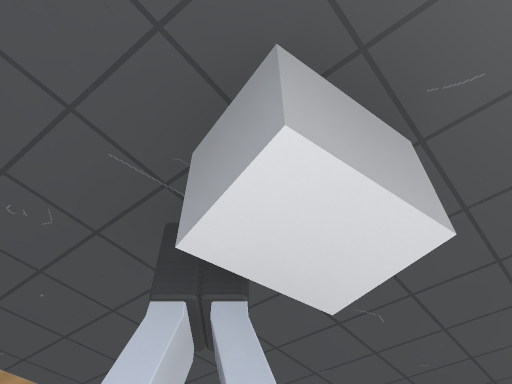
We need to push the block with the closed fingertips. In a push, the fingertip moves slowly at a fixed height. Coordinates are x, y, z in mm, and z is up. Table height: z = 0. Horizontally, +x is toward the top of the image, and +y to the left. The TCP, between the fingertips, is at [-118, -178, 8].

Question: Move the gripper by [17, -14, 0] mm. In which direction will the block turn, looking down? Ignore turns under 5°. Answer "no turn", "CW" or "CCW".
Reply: no turn
